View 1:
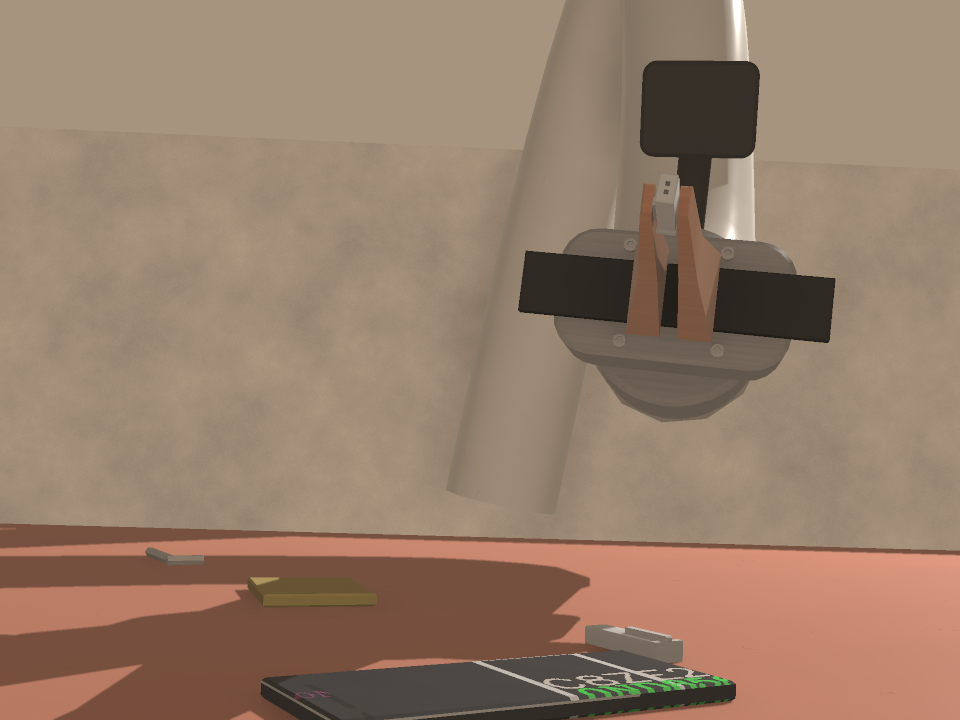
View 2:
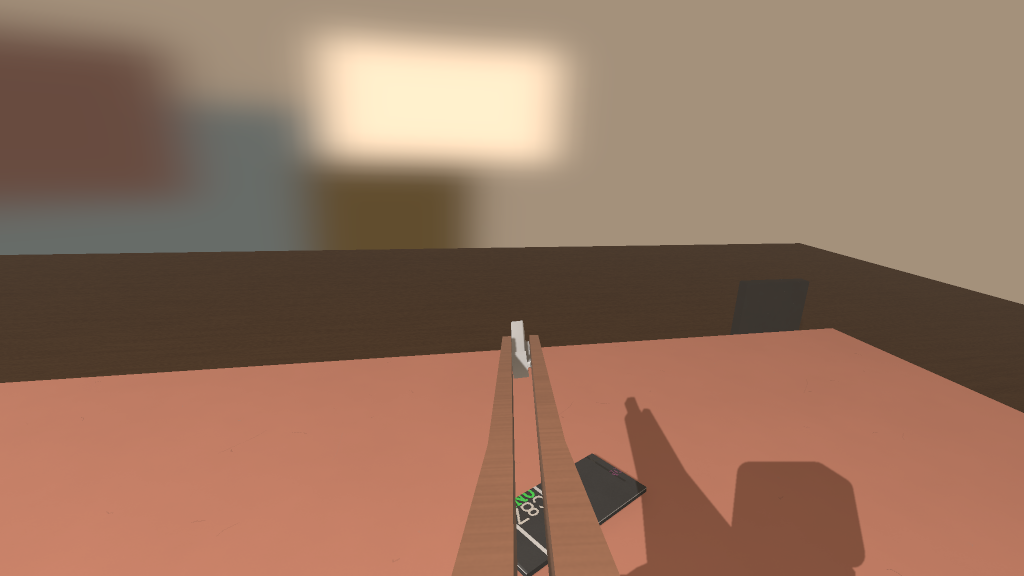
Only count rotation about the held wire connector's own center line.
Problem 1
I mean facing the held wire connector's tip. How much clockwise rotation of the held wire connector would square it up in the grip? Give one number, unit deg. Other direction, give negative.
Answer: -4
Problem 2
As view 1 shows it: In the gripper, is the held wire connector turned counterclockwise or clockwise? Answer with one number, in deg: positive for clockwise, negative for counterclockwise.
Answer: 4
